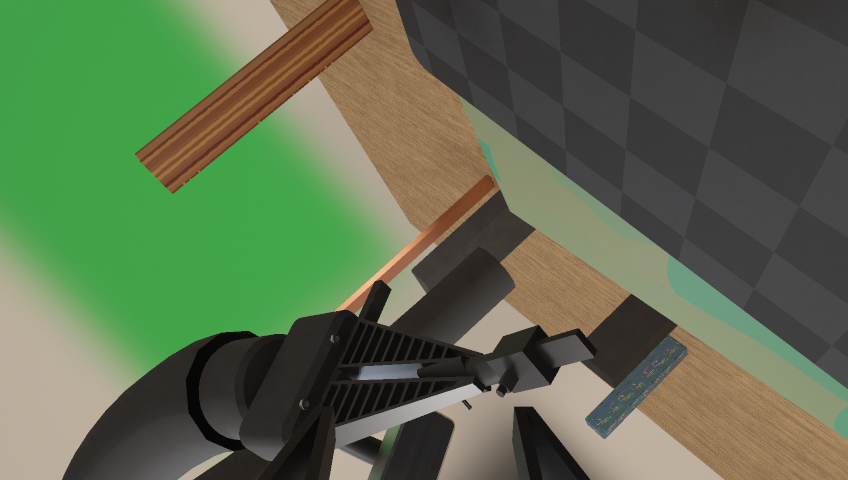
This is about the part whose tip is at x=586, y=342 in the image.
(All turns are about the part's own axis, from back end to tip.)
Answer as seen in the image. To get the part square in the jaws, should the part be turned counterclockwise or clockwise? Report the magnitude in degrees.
Counterclockwise, 16°

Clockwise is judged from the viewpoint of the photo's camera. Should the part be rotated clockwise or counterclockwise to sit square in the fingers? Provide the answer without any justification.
Counterclockwise

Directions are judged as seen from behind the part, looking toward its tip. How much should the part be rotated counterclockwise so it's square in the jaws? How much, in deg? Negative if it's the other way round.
-16

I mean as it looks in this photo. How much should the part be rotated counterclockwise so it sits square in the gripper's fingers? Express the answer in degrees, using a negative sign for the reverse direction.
16
